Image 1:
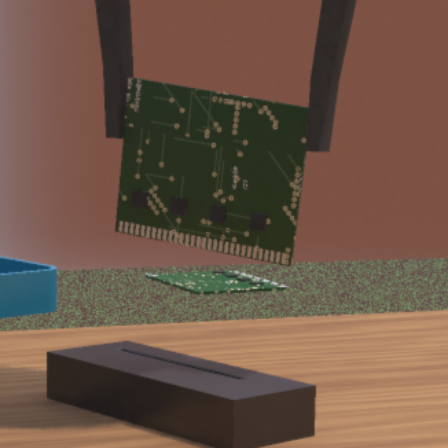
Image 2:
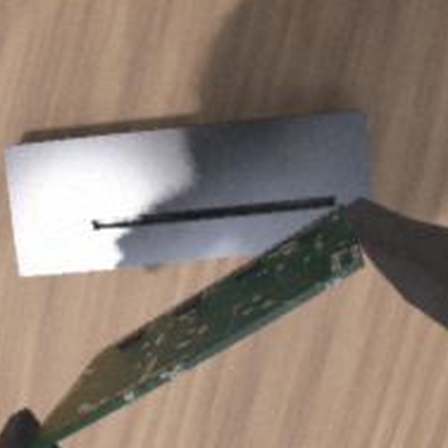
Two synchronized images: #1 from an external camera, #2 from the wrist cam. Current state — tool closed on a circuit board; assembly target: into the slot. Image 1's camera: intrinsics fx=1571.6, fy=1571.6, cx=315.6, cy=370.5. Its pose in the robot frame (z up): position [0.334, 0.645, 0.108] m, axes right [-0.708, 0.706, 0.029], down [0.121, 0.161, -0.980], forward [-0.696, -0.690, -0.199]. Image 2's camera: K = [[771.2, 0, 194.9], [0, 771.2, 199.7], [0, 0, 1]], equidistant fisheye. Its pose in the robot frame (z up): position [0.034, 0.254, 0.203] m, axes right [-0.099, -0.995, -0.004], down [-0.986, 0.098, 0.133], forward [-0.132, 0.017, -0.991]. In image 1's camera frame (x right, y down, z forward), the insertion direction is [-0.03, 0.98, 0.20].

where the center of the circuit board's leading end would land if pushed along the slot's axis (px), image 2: (214, 248)
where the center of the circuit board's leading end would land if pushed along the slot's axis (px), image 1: (200, 360)
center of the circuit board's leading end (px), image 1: (202, 248)
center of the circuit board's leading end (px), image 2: (218, 283)
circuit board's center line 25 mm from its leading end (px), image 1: (210, 174)
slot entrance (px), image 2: (213, 213)

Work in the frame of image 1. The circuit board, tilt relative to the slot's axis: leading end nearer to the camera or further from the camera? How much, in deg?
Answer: 6.0° further

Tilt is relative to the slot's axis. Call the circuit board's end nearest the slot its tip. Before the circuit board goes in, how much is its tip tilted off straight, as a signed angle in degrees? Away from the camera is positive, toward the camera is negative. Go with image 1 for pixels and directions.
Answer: +6.0°

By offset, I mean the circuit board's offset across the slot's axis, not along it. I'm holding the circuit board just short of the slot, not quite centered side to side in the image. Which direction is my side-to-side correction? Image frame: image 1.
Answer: Leftward.

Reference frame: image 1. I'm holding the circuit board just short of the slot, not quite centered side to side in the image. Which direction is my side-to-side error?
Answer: Rightward.

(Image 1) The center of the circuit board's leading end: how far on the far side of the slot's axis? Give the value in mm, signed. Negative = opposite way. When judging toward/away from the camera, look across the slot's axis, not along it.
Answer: 5.6

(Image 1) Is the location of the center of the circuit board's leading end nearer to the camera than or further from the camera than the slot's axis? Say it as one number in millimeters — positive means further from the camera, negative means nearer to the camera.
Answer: 5.6
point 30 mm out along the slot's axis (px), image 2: (216, 234)
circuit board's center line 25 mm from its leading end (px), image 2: (203, 317)
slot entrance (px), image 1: (178, 363)
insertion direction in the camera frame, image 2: [0.00, -0.13, 0.99]
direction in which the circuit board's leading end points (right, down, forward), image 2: [0.14, -0.15, 0.98]

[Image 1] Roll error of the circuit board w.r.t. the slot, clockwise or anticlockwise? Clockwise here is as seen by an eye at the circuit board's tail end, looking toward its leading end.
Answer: anticlockwise
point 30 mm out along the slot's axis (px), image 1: (179, 273)
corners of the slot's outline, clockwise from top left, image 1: (117, 349), (122, 348), (243, 378), (238, 378)

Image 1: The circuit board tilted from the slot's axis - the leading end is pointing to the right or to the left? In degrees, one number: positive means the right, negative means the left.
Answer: -5.1
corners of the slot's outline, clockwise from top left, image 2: (94, 221), (331, 197), (332, 205), (95, 229)
